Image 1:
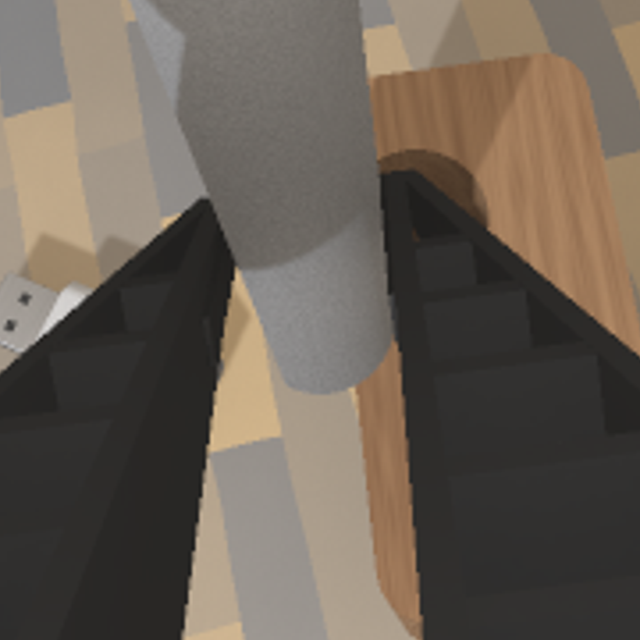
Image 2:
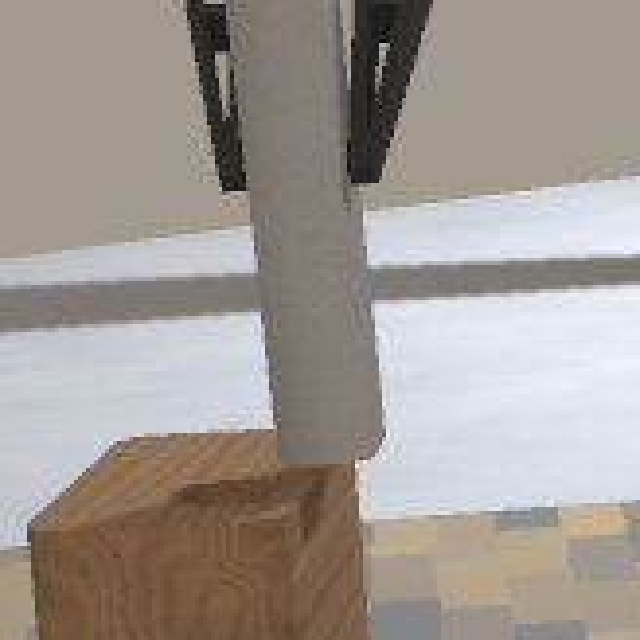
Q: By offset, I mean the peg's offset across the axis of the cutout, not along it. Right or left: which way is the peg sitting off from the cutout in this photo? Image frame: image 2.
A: right
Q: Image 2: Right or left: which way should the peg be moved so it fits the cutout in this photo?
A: left
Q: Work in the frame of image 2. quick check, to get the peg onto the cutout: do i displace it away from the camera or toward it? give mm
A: toward the camera, 11.2 mm
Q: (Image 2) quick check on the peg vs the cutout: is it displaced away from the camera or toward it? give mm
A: away from the camera, 11.2 mm
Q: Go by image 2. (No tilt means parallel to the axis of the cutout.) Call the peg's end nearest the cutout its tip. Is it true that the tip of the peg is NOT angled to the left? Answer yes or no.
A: yes
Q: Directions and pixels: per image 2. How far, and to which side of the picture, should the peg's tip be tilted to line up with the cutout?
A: 2° to the left
